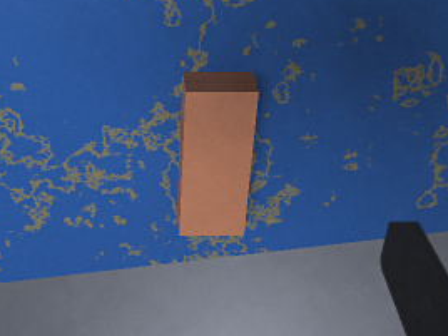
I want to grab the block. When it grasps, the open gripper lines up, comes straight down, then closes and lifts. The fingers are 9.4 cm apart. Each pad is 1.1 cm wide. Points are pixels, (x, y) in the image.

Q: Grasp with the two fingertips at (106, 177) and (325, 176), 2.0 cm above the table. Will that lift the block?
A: No
